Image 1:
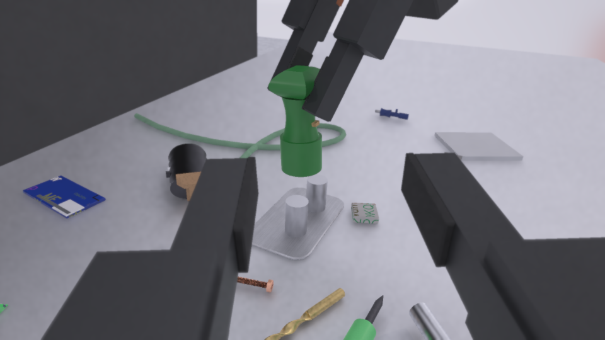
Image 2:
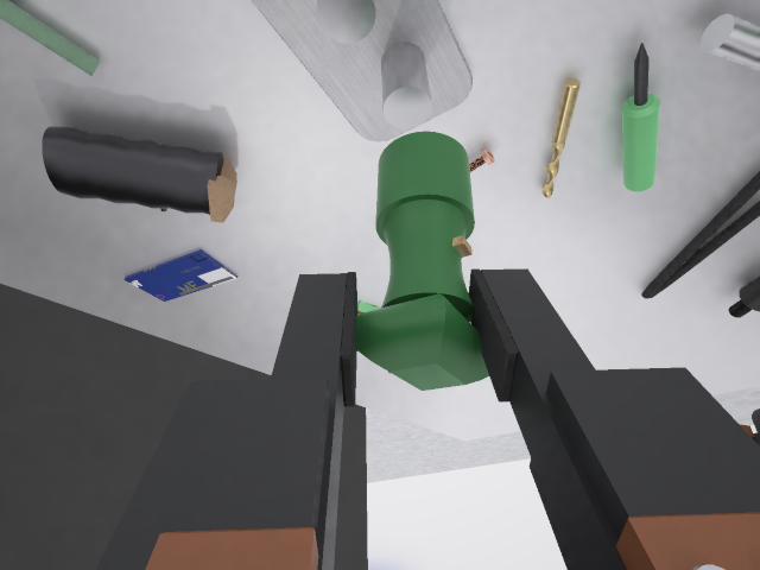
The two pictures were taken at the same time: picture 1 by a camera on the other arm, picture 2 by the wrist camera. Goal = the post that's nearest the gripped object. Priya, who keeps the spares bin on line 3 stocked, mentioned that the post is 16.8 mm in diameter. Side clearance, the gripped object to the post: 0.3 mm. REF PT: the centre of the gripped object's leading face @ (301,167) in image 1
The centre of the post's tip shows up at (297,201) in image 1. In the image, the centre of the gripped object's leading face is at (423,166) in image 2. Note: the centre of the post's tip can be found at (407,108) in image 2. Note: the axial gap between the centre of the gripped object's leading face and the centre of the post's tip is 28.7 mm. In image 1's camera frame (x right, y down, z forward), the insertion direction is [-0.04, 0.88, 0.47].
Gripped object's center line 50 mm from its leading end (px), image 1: (300,97)
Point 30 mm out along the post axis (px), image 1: (298,164)
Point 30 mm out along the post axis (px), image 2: (413,170)
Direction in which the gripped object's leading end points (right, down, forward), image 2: [0.03, -0.87, 0.50]
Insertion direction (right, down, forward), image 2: [-0.03, -0.85, 0.53]
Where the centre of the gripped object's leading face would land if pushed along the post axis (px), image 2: (416,107)
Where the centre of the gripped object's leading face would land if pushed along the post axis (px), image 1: (299,202)

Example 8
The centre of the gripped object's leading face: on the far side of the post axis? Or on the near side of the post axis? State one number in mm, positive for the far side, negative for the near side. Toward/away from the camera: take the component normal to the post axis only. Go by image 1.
-2.3

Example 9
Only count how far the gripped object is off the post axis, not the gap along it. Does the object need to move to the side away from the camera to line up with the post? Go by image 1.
Yes

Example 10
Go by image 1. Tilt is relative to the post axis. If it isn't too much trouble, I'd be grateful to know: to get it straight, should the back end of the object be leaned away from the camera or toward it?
Toward

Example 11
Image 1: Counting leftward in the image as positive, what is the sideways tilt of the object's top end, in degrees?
3.7°

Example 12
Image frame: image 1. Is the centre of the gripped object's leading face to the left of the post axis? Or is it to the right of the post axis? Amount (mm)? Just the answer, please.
Right, 2.1 mm

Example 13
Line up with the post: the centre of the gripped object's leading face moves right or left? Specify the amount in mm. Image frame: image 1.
Left, 2.1 mm

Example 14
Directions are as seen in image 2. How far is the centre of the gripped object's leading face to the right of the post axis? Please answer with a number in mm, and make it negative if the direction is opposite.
3.1

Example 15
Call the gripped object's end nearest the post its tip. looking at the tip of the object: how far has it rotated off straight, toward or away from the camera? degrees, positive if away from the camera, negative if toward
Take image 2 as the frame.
-1.7°

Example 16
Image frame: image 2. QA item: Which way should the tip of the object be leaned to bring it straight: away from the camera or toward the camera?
The tip should be leaned 1.7° away from the camera.
